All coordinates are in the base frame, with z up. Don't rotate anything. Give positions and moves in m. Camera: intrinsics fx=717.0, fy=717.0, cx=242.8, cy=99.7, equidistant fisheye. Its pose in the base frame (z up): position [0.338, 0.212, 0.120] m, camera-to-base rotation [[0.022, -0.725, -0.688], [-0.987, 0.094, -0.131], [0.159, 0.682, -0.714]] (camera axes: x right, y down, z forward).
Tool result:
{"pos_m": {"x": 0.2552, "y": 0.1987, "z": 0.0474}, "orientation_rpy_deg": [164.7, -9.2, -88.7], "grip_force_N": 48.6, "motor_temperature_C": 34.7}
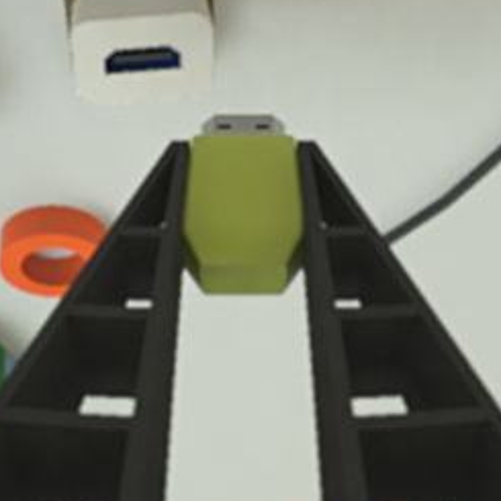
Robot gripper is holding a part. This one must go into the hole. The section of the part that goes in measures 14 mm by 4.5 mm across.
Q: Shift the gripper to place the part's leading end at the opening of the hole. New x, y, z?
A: {"x": 0.2540, "y": 0.2147, "z": 0.0263}
